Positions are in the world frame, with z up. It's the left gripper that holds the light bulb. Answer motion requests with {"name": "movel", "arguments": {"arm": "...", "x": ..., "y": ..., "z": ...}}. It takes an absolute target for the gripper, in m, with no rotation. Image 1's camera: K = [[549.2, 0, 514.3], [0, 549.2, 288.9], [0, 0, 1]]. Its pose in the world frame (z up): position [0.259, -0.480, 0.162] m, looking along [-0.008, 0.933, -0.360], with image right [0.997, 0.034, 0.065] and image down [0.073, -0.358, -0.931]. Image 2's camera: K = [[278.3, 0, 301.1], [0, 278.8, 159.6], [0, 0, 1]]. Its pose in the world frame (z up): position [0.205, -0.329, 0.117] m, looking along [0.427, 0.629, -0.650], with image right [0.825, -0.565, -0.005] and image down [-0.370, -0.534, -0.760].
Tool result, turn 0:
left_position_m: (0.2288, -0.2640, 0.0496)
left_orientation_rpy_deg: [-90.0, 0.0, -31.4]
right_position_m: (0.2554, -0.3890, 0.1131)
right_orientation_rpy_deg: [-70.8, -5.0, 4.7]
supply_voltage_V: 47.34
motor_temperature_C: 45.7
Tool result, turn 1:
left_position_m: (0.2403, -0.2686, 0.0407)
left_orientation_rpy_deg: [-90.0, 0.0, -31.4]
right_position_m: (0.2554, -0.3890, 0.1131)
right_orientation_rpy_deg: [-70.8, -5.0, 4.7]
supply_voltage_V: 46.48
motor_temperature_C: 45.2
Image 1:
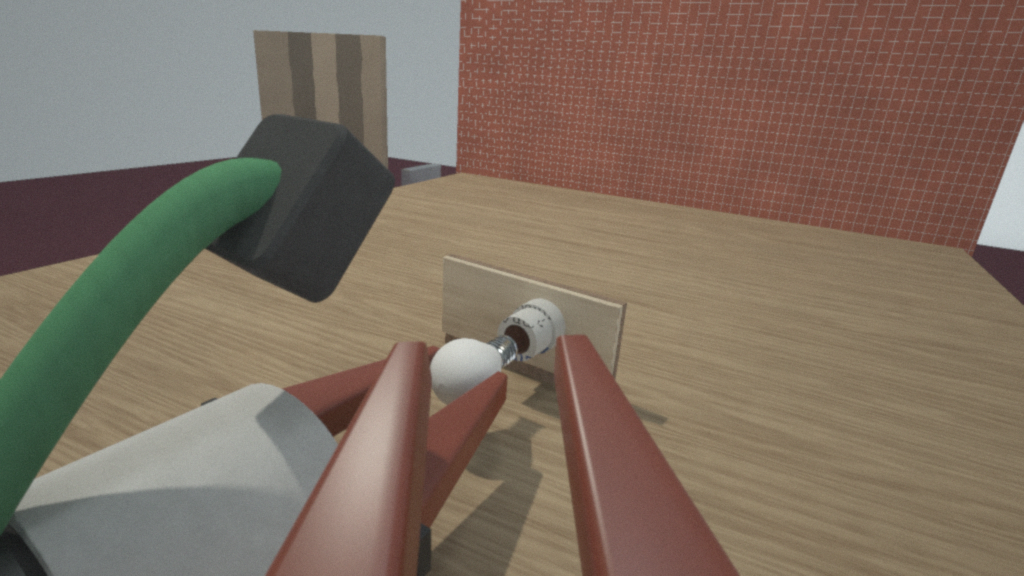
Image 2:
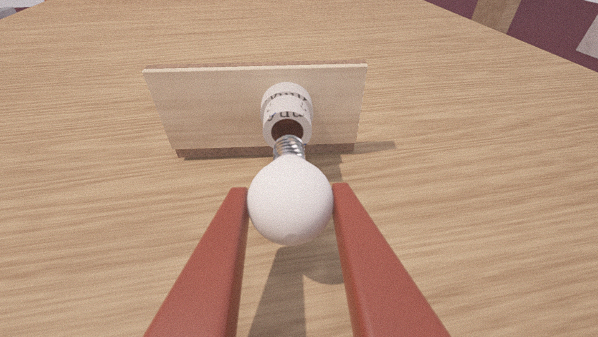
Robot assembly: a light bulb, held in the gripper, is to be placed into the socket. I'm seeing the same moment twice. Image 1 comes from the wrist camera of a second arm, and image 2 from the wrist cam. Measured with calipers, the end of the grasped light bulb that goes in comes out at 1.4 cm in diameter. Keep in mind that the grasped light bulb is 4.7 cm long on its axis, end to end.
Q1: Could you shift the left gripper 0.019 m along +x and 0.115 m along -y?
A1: {"name": "movel", "arguments": {"arm": "left", "x": 0.2593, "y": -0.3836, "z": 0.0407}}
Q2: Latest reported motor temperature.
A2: 45.2 C
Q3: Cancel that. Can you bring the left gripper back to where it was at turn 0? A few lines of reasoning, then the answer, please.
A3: Now at (0.2403, -0.2686, 0.0407)
Move by (-0.0115, 0.0046, 0.0089)
x: 0.2403 - 0.0115 = 0.2288
y: -0.2686 + 0.0046 = -0.2640
z: 0.0407 + 0.0089 = 0.0496
Final answer: {"name": "movel", "arguments": {"arm": "left", "x": 0.2288, "y": -0.2640, "z": 0.0496}}
